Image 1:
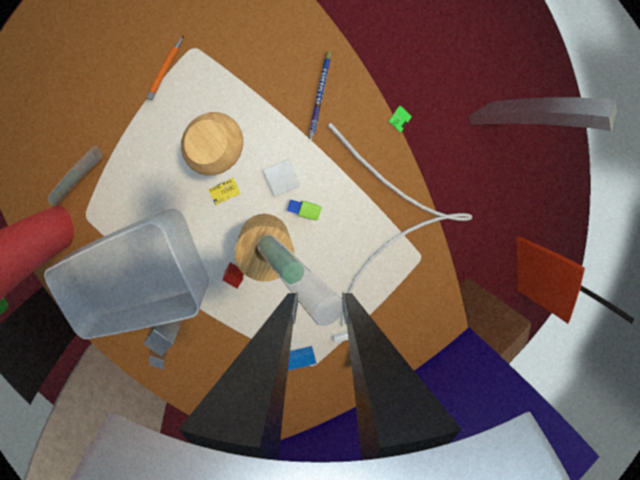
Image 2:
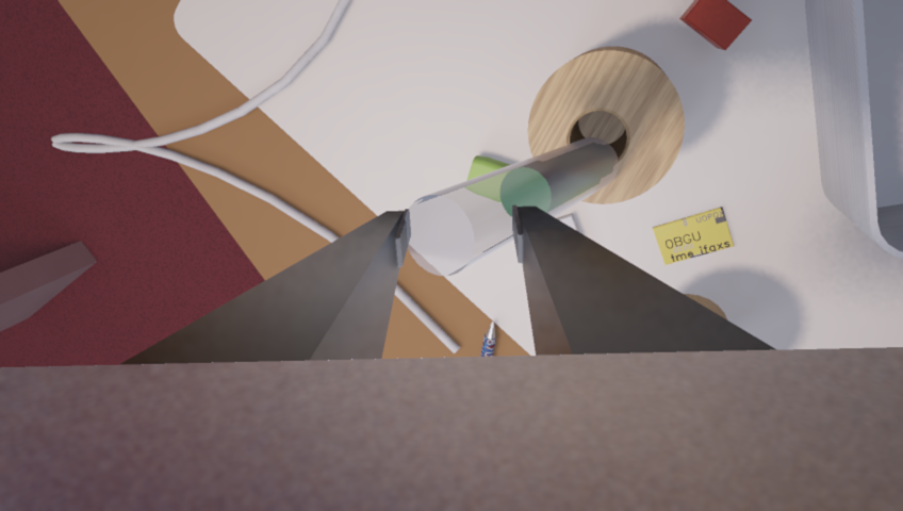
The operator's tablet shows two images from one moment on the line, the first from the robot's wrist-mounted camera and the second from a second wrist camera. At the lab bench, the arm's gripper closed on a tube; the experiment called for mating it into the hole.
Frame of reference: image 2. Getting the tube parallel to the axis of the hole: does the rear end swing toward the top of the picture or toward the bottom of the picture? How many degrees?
down, 1°

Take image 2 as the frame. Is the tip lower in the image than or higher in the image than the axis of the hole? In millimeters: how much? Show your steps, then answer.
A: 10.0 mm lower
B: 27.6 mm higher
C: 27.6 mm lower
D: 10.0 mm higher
Tip at (593, 163), hole at (597, 139)
Gap along the axis ≈ 3.1 mm
Pushed straight in, it lands at (593, 162)
Its miss has a component of 22.8 px toward the bottom of the picture
Scale that way ≈ 2.27 px/mm
Offset = 22.8 / 2.27 = 10.0 mm
Answer: A

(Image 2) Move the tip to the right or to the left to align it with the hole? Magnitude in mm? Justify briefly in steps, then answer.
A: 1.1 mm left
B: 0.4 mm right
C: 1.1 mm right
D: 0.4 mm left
Tip at (593, 163), hole at (597, 139)
Gap along the axis ≈ 3.1 mm
Pushed straight in, it lands at (593, 162)
Its miss has a component of 2.6 px to the left
Scale that way ≈ 2.33 px/mm
Offset = 2.6 / 2.33 = 1.1 mm
Answer: C

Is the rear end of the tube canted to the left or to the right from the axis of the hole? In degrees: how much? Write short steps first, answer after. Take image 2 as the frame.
Tip at (593, 163)
50 mm back along its center line: (548, 184)
If it were straight, that would be at (586, 191)
The difference has a component of 38.8 px to the left
At about 2.74 px/mm, that's 38.8 / 2.74 = 14.2 mm
Its rear end leans asin(14.2 / 50) = 16° that way, so its tip points to the right
Answer: left, 16°
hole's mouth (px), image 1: (266, 251)
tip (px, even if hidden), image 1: (267, 243)
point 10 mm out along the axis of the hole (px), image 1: (266, 255)
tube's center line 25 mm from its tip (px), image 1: (275, 252)
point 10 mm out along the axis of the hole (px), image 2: (596, 143)
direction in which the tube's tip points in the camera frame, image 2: [0.52, -0.28, 0.81]
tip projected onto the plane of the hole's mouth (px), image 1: (267, 242)

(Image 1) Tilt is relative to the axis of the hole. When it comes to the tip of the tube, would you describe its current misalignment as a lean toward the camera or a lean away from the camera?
Toward
